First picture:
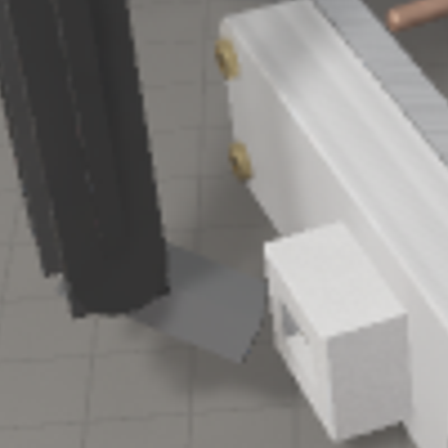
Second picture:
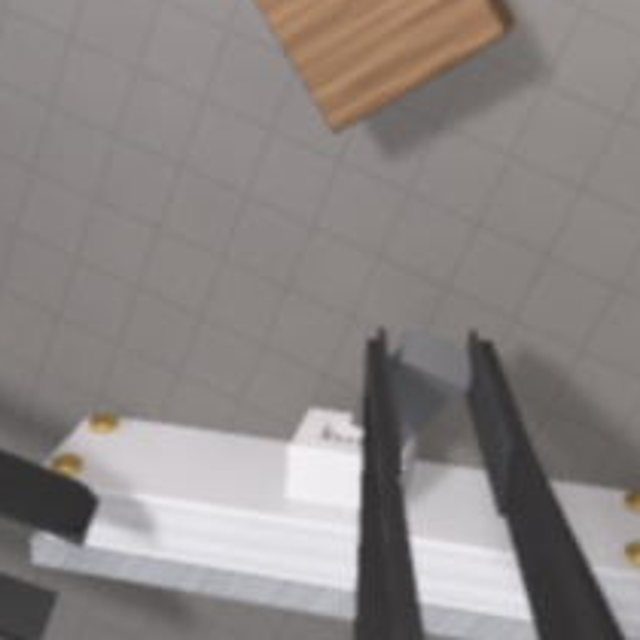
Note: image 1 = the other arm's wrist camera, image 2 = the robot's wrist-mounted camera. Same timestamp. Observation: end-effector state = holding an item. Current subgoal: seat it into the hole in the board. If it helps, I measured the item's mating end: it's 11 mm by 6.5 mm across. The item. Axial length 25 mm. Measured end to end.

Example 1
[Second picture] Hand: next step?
Tilt the item's back end 21° left and 34° away from the camera, pivoting on its tip. Turn it 6° clockwise, as seen from its back end. Move the item 5 mm left and 2 mm away from the camera. Then push it straight in.

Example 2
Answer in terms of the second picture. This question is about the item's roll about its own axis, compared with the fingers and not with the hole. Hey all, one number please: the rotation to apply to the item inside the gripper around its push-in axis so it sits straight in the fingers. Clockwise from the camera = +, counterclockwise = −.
-14°

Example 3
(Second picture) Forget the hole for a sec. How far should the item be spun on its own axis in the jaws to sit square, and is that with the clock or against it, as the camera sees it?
14 degrees against the clock
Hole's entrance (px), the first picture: [297, 342]
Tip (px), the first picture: [256, 323]
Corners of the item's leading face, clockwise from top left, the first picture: [269, 284], [262, 322], [242, 364], [250, 324]
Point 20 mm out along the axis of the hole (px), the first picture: [146, 389]
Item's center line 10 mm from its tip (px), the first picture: [183, 293]
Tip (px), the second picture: [379, 422]
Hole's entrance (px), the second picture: [354, 434]
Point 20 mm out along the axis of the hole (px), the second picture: [360, 336]
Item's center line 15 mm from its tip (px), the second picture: [413, 385]
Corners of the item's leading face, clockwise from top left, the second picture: [356, 396], [409, 419], [403, 448], [349, 425]
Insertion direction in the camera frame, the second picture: [-0.03, 0.92, 0.39]
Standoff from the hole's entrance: 4 mm
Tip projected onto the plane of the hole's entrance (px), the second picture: [378, 440]
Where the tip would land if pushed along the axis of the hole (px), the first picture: [283, 315]
